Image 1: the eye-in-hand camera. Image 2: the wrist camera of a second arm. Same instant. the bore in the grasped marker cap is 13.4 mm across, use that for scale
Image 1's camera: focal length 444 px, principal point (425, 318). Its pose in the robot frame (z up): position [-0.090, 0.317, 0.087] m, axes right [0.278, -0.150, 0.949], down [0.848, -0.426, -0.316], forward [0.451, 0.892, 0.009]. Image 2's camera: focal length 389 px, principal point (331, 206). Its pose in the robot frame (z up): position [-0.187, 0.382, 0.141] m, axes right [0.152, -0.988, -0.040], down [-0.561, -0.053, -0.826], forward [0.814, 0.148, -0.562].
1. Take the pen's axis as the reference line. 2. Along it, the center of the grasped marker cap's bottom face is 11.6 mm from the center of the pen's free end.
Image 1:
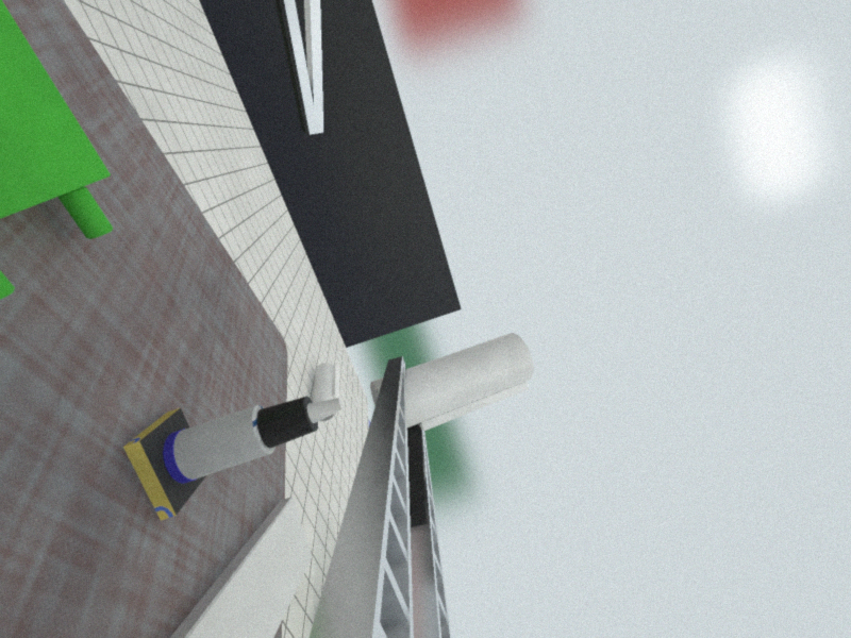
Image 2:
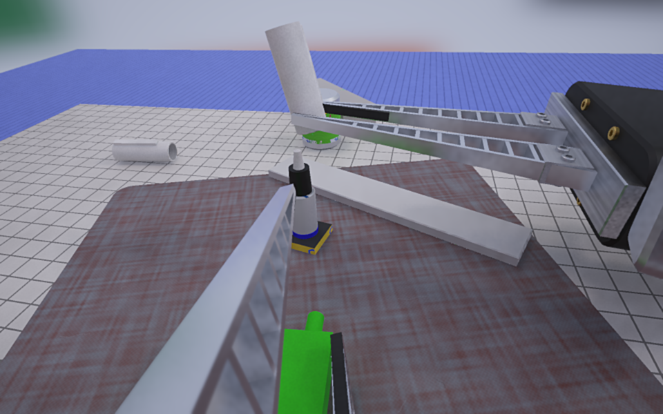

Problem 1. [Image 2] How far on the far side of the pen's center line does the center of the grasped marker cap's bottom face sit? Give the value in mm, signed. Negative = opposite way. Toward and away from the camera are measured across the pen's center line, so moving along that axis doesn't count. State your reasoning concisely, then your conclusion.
Image 2: leading end at (312, 129), pen at (297, 150)
Image 1: leading end at (379, 408), pen at (341, 403)
Let g be the gap along the axis, d the offset away from image 2's camera, and s the offset to the right in image 2
s ≈ 8.3 mm
In image 2 it looks 9.5 mm out along the axis: 0.9 g + 0.43 d - 0.01 s = 9.5
In image 1 it looks 4.7 mm across the axis (down is positive): 0.67 d + 0.74 s = 4.7
Solving: g = 11.7 mm, d = -2.2 mm
=> -2.2
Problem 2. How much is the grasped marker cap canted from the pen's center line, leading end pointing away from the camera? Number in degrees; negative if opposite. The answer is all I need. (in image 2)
-12
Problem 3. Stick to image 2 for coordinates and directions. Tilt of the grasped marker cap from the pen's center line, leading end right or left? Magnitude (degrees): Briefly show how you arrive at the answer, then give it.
Leading end at (312, 129)
30 mm back along its center line: (293, 65)
If it were straight, that would be at (307, 65)
The difference has a component of 14.1 px left
At about 2.25 px/mm, that's 14.1 / 2.25 = 6.3 mm
Its back end leans asin(6.3 / 30) = 12° that way, so its leading end points right
=> Right, 12 deg
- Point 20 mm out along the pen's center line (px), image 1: (404, 382)
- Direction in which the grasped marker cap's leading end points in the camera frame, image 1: [-0.91, 0.29, -0.30]
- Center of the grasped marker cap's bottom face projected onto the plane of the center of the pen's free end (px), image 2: (313, 151)
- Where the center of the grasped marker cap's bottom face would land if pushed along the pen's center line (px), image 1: (340, 421)
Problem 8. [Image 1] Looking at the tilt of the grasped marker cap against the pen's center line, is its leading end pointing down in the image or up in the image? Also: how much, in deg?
Down, 1 deg
